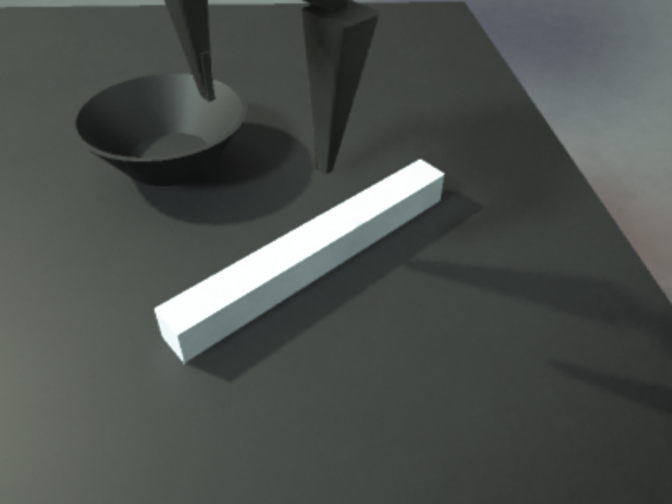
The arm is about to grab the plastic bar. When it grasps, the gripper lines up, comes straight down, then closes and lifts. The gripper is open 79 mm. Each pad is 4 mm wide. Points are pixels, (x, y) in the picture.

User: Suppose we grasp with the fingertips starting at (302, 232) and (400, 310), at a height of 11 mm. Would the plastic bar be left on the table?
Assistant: No
